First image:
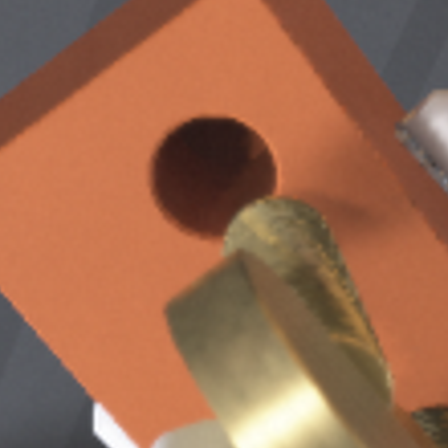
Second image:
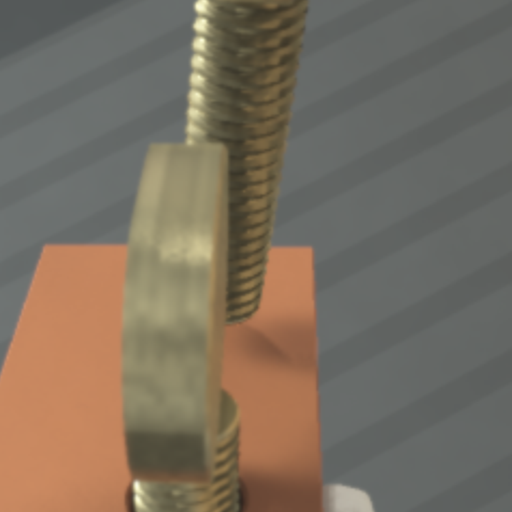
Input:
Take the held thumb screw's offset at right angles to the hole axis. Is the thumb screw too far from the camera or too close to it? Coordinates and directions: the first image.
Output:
Too far from the camera, by 4.2 mm.
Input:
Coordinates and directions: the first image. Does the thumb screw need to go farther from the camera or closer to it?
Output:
Closer to the camera, by 4.2 mm.
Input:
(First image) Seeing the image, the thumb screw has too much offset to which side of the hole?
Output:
The right
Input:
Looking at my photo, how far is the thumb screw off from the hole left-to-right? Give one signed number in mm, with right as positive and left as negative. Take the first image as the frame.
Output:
+6.1 mm
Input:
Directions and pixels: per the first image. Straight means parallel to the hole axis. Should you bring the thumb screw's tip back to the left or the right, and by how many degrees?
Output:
The right, 7°
